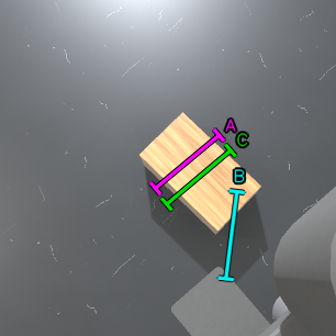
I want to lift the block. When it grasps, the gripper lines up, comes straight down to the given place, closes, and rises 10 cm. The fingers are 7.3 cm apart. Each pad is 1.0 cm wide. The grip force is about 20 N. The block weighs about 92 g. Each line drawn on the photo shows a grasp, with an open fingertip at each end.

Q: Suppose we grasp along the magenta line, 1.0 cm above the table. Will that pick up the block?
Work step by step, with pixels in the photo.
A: Open fingertips: (155, 188) and (219, 135)
Way in: clear.
The fingers overlap it by 2.4 cm from their tips.
Width at the pads: 5.0 cm
Once gripped, the pads press on it head-on.
Weight: about 92 g
Center of mass: (199, 175), 1.7 cm horizontally from the middle of where it's gripped
The pads can hold that.
Answer: Yes
